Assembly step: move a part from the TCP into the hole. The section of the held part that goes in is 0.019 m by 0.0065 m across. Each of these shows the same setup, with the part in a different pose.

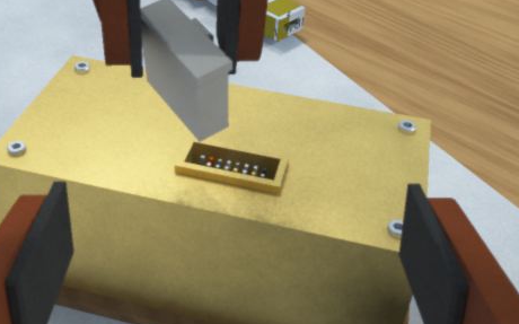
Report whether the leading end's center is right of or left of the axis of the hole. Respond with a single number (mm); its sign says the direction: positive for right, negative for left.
-10
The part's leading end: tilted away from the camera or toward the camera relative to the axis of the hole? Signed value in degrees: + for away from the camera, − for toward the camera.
+12
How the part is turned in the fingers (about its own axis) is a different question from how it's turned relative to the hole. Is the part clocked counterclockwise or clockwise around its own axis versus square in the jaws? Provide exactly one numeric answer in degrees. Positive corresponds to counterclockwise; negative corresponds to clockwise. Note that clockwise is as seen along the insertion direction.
+28
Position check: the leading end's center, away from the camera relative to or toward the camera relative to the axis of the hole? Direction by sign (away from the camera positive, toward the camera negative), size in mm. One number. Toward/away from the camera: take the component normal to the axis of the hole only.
-6
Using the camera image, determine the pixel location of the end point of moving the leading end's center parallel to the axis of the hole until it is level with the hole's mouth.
(186, 177)

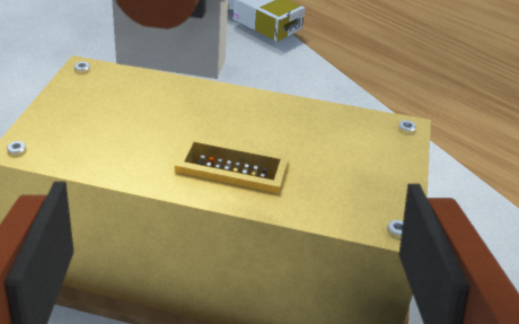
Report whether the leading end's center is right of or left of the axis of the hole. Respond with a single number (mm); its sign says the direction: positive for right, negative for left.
-13
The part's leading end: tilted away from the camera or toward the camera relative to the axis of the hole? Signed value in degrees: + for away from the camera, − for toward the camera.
0
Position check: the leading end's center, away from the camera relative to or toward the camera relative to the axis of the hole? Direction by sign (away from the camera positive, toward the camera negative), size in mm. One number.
-5
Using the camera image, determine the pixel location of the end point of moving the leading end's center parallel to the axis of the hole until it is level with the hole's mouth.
(172, 175)

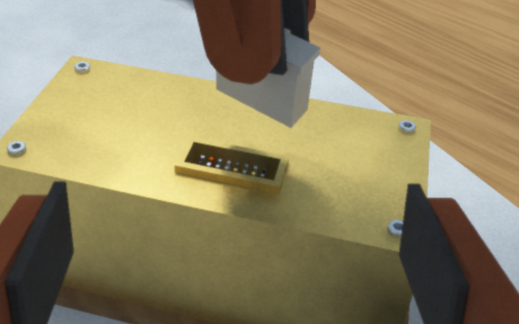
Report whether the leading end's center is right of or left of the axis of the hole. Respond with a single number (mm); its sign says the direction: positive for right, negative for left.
+5
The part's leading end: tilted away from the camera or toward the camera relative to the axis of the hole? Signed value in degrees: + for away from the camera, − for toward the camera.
+10
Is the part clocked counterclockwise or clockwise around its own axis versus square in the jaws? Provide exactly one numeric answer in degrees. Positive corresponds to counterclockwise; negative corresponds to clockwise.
-9
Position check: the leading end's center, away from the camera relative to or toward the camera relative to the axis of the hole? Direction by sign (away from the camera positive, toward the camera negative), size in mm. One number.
+7
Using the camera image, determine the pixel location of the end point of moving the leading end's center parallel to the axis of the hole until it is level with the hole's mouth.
(257, 143)
